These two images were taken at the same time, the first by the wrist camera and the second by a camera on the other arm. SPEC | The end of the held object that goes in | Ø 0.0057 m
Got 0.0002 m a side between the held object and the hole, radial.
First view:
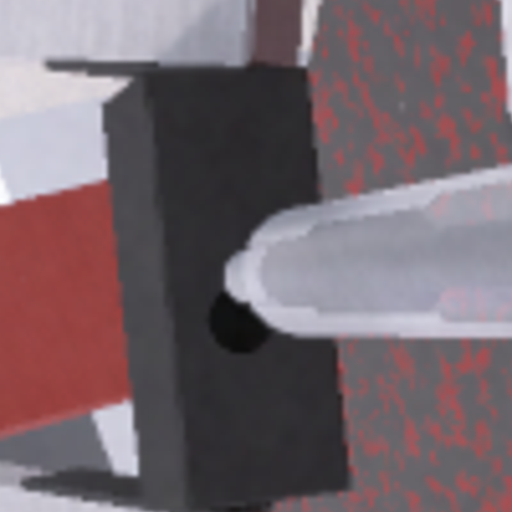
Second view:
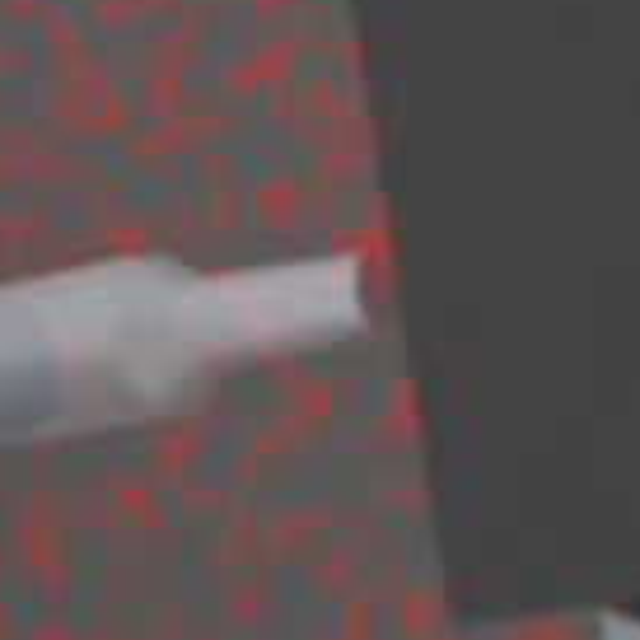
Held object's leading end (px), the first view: (249, 276)
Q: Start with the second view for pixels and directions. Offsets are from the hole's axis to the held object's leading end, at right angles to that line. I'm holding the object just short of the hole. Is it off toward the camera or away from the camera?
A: It's off toward the camera.
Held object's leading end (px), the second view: (374, 292)
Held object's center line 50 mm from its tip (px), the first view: (485, 254)
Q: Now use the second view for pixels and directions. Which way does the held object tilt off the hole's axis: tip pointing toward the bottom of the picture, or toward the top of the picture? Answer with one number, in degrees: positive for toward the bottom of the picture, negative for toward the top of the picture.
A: 2
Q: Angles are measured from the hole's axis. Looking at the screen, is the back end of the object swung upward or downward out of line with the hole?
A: upward
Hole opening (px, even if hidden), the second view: (435, 213)
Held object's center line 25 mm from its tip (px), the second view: (42, 358)
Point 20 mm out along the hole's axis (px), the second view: (157, 286)
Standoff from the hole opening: 4.6 mm
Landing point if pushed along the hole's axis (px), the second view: (444, 275)
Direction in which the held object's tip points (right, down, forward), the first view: [-0.34, 0.01, 0.94]
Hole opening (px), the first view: (241, 320)
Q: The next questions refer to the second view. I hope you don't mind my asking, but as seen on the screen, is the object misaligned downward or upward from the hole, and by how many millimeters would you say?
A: Downward, 3.6 mm
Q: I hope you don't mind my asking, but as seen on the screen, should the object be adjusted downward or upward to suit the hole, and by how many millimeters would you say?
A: Upward, 3.6 mm
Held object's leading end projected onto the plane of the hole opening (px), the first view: (235, 279)
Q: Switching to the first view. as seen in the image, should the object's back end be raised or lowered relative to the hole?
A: it should be raised.
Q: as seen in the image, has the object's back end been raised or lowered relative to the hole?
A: it's been lowered.
